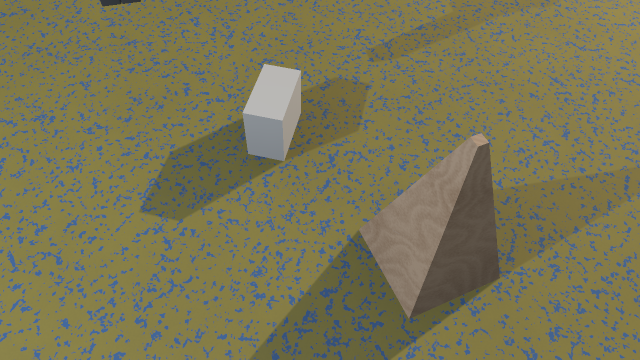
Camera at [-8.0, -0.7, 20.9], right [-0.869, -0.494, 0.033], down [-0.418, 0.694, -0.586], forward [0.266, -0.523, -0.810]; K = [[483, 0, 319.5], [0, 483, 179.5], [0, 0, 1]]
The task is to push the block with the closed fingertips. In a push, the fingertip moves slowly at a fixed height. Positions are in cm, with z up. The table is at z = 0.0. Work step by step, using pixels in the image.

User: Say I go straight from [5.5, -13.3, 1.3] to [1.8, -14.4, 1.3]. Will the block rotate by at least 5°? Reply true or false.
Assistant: Center of mass: [274, 112]
Path: [206, 125] to [276, 139]
Looking along the push, its line passes 1.6 cm right of the center of mass.
Pushing on the right turns it counterclockwise.
Answer: true
